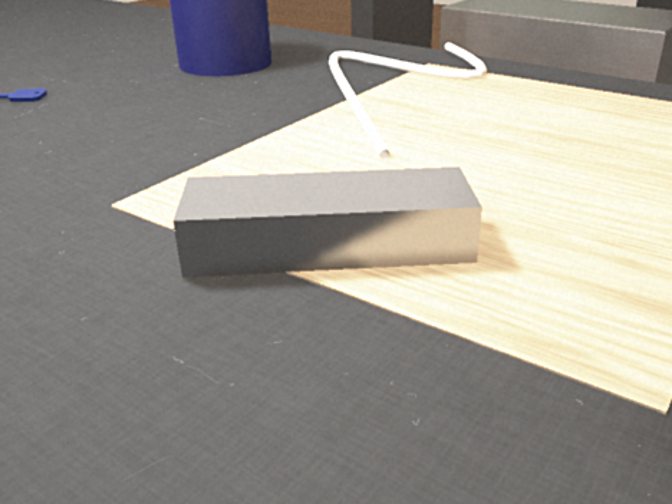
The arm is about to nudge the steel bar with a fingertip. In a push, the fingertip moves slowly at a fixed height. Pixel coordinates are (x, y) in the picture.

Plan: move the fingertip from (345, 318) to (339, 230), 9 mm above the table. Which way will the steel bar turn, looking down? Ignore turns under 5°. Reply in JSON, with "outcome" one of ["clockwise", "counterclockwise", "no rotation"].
{"outcome": "counterclockwise"}
